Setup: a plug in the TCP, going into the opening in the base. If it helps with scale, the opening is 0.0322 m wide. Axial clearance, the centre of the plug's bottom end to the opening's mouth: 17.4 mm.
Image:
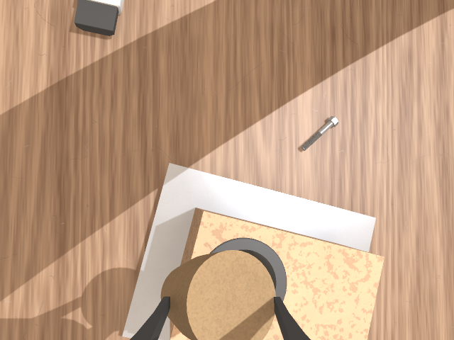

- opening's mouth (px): (243, 283)
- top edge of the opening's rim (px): (243, 249)
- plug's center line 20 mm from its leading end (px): (208, 297)
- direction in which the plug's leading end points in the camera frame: [-0.46, 0.22, 0.86]
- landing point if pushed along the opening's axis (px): (187, 285)
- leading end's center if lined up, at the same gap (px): (251, 292)
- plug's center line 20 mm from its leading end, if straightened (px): (191, 307)
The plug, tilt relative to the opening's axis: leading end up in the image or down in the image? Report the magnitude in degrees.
9° down
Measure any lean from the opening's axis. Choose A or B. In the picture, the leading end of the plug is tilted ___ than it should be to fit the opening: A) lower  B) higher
A
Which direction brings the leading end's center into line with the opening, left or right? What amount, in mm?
26.6 mm right
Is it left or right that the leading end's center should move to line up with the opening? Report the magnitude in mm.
26.6 mm right
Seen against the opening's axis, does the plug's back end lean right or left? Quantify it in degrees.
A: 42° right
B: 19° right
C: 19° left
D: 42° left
B
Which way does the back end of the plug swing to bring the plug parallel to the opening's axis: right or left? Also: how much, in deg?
19° left
